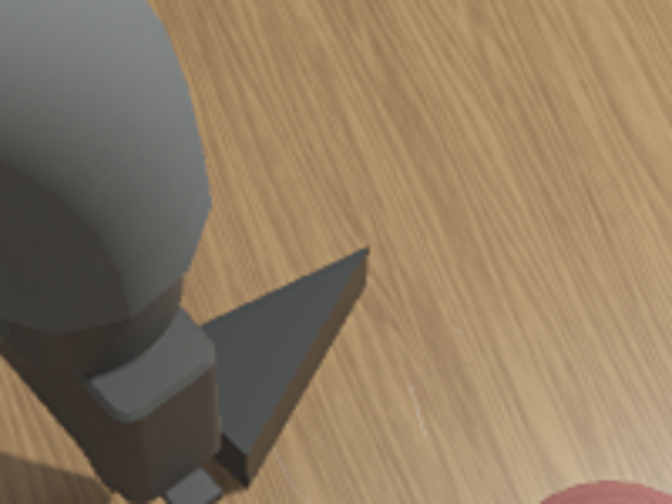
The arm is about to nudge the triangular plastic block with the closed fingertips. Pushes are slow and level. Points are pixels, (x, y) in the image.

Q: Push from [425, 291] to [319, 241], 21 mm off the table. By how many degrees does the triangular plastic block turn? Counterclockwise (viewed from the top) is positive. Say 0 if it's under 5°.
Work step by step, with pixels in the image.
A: In the image, it goes mostly left.
The center of mass is at [252, 369]. Projected to the push's height, it's at [252, 360].
The push's line passes above the center of mass.
Pushing left, above the center of mass, turns it counterclockwise.
Answer: 24
